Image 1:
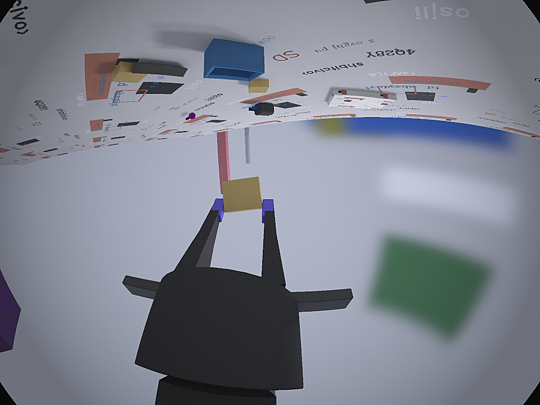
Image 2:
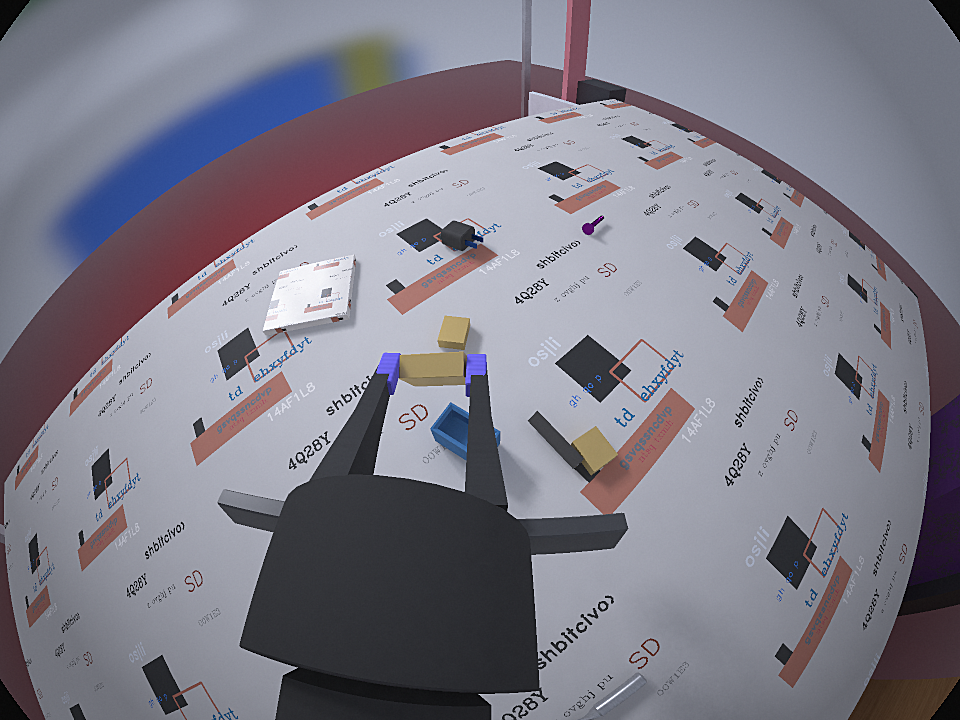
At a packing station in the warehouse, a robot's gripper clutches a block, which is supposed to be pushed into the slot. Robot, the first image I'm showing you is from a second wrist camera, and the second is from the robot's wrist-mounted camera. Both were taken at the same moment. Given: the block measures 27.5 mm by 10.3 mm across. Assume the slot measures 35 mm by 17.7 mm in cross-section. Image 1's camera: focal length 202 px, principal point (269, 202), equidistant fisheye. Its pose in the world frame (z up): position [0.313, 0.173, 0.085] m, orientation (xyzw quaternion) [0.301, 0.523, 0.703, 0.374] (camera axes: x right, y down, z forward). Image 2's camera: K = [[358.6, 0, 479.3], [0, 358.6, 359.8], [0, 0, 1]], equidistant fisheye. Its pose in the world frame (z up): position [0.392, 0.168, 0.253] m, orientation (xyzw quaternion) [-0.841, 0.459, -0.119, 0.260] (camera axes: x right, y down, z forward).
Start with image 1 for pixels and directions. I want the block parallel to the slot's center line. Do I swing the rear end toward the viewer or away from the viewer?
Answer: Away
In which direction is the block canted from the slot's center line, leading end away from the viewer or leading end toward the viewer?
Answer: Away
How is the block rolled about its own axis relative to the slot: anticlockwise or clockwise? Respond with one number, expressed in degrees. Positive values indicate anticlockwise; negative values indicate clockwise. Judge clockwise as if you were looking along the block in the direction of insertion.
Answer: +33
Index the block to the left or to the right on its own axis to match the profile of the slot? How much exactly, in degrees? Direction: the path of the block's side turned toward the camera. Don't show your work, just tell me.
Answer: 33° right
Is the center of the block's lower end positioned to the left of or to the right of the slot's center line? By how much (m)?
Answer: 0.0027 m right
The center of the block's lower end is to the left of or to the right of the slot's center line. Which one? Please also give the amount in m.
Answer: 0.0027 m right
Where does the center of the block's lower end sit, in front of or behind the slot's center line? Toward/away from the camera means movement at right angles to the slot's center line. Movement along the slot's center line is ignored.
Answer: In front
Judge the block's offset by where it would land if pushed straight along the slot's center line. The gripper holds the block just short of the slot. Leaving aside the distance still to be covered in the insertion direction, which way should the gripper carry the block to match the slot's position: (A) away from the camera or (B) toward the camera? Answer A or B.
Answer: A
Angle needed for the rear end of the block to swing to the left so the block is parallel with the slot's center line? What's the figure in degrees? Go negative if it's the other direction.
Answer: +2
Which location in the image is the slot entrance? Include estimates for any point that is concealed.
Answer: (233, 74)
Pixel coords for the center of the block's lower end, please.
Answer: (241, 180)
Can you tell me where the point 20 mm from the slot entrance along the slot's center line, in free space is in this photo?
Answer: (233, 97)
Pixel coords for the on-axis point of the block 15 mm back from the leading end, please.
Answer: (243, 199)
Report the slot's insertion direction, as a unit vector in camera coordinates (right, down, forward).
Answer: [-0.03, -0.96, -0.27]
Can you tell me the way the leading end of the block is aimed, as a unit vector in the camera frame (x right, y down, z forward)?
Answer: [-0.12, -0.99, 0.09]
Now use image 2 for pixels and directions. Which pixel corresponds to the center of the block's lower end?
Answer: (443, 375)
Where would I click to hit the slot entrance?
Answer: (465, 430)
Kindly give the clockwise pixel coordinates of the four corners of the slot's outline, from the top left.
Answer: (451, 408), (493, 432), (479, 453), (436, 427)
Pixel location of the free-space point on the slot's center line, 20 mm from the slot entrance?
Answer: (462, 418)
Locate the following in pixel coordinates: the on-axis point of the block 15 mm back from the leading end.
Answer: (435, 368)
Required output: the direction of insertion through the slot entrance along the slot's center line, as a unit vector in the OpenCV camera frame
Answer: [0.04, 0.55, 0.84]
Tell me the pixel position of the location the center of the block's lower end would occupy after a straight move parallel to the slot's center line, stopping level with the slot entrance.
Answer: (459, 438)
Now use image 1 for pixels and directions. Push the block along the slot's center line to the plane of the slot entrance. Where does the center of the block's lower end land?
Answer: (237, 71)
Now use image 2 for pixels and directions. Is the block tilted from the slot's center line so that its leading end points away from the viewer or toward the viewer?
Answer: Away
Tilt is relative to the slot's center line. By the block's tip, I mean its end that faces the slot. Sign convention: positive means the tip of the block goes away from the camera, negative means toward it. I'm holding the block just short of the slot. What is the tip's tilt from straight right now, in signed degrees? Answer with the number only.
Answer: 19
